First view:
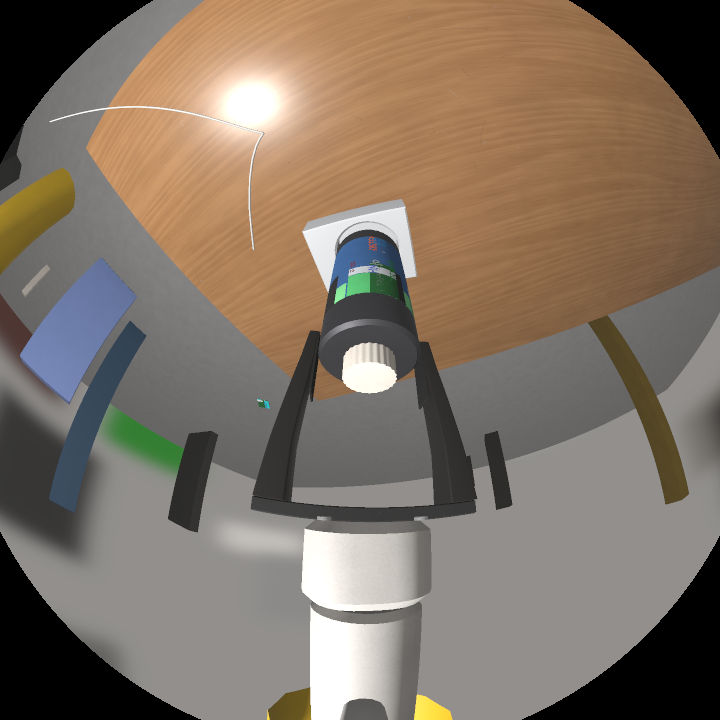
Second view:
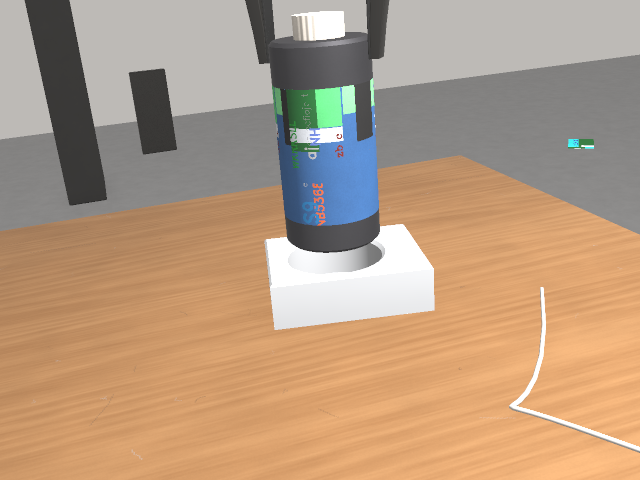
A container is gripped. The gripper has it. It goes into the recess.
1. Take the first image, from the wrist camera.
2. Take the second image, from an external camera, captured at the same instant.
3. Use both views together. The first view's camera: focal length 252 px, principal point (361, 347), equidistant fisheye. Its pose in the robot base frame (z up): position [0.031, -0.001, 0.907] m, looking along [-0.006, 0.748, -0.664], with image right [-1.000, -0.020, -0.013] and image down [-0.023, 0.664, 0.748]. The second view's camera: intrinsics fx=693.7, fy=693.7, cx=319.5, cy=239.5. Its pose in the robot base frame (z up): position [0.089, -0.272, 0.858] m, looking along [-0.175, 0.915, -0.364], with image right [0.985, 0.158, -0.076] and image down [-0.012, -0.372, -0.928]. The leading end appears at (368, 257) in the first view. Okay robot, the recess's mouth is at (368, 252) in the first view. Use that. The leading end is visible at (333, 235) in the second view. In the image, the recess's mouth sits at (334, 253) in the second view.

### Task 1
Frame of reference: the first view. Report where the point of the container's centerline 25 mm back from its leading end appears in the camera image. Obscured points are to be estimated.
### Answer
(368, 272)
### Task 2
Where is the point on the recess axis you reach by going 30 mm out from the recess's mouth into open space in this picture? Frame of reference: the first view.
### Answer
(368, 268)
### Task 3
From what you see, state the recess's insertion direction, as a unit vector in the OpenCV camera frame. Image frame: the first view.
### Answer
[0.01, -0.75, 0.66]
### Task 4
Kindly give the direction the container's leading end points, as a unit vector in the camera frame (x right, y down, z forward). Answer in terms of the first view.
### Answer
[0.01, -0.75, 0.67]
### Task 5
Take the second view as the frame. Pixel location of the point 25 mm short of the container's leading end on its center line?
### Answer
(330, 195)
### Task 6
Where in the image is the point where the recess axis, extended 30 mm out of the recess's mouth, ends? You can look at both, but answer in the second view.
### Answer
(330, 205)
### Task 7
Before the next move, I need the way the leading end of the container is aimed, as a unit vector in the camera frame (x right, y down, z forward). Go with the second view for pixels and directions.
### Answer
[0.07, 0.93, 0.37]
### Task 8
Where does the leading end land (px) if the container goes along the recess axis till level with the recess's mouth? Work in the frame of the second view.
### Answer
(334, 253)
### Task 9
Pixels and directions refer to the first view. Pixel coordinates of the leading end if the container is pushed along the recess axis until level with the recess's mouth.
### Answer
(367, 252)
